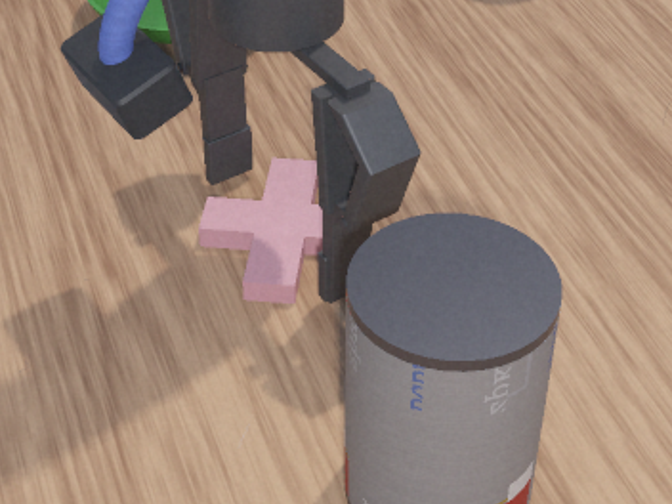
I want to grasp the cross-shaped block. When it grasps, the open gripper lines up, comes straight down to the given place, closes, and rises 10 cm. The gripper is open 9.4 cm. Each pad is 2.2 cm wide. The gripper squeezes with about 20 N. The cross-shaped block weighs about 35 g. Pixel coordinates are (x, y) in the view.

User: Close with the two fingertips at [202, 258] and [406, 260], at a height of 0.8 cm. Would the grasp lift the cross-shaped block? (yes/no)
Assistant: yes
